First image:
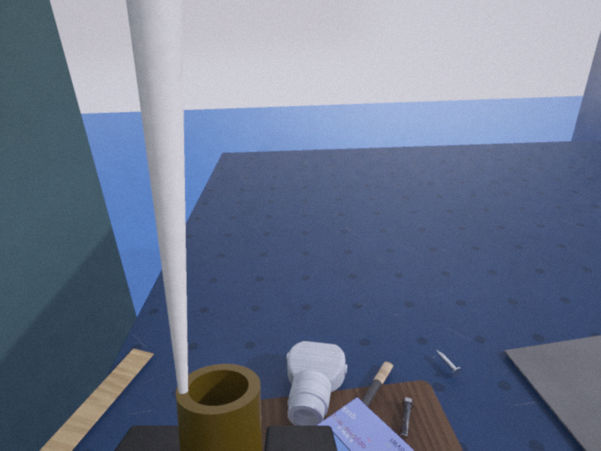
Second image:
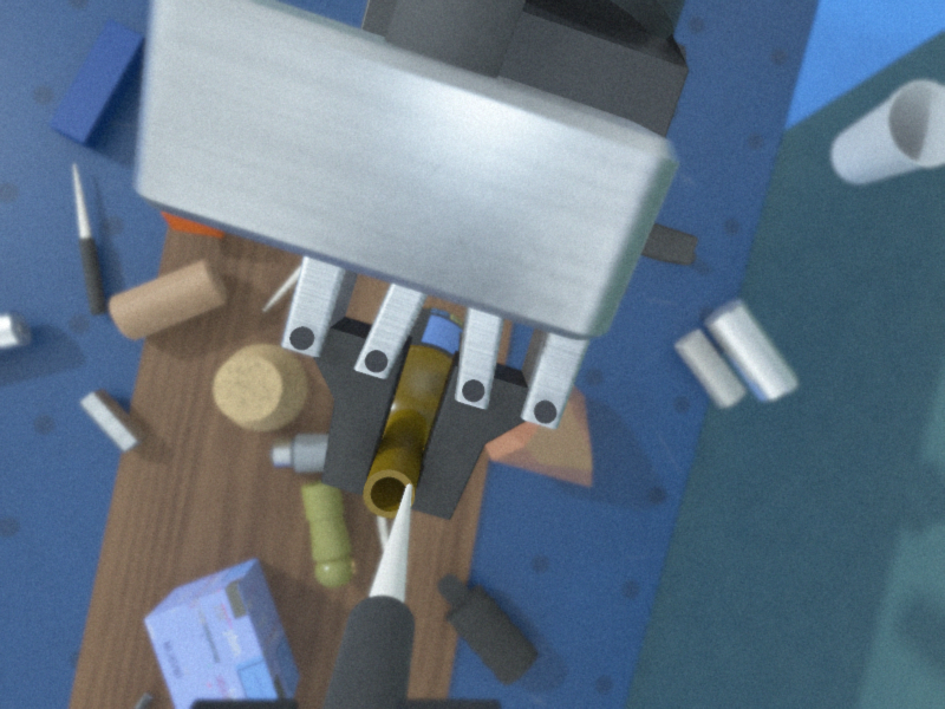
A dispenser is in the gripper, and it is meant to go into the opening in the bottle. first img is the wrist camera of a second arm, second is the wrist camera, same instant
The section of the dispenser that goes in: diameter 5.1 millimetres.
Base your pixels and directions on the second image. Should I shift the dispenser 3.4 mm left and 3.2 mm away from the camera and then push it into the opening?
Yes. It's already straight, so go ahead.
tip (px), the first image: (183,390)
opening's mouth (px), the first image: (218,386)
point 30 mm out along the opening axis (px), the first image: (205,127)
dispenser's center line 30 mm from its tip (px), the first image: (162,108)
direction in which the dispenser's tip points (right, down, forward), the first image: [0.00, 0.98, 0.22]
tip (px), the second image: (409,486)
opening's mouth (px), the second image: (389,494)
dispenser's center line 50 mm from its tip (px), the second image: (374,659)
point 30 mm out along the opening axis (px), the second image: (366,574)
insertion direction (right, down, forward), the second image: [-0.01, -0.19, 0.98]
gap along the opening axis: 1.8 mm
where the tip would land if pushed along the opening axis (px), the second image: (410,483)
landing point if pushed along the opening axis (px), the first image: (184,405)
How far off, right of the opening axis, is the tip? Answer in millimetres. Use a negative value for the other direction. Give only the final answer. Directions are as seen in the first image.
-4.0
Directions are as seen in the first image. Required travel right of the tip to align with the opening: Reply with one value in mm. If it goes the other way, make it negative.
4.0
